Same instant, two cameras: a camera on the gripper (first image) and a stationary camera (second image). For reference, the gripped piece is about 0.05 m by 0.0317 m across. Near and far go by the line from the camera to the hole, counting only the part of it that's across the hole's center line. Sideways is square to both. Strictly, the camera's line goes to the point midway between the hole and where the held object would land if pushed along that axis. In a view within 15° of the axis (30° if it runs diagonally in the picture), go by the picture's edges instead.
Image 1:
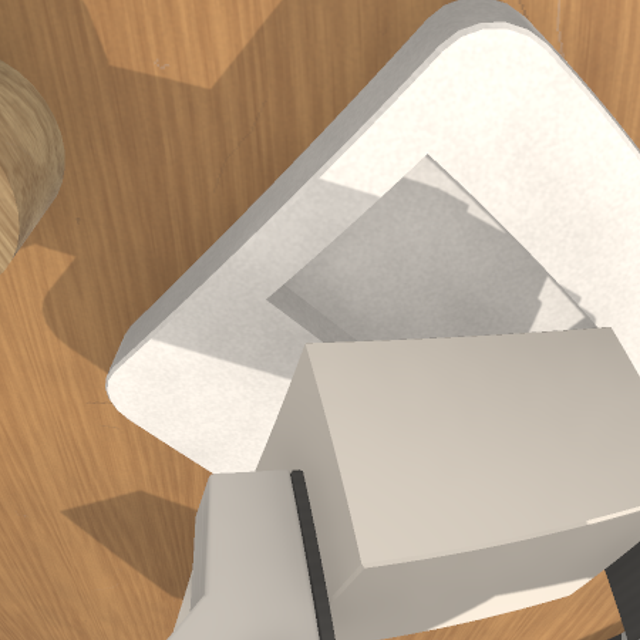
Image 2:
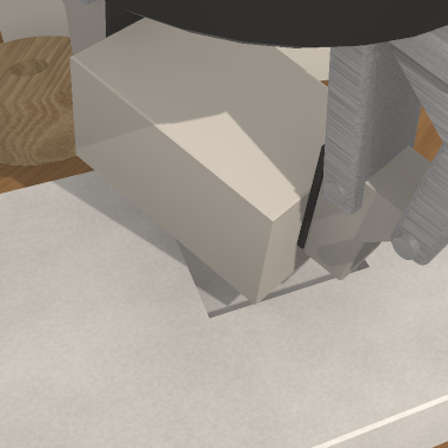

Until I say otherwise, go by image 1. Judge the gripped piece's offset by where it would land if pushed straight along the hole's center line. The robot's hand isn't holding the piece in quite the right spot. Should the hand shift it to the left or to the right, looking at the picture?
It should shift it to the right.

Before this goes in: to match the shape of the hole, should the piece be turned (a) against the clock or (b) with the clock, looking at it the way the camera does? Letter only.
b

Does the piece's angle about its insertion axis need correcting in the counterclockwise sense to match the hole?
No.

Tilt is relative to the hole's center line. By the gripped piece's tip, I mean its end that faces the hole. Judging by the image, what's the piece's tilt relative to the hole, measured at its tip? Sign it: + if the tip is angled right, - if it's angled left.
-16°

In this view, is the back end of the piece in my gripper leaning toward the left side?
No

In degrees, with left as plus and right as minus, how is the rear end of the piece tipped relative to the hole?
-16°

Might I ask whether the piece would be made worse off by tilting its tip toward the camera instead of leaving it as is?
Yes

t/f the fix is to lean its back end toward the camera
true

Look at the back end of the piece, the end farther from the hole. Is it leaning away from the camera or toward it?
Away

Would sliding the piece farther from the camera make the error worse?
Yes

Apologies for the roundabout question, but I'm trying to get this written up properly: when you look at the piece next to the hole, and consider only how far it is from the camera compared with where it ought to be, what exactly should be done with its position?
Move it closer to the camera

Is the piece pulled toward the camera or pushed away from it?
pushed
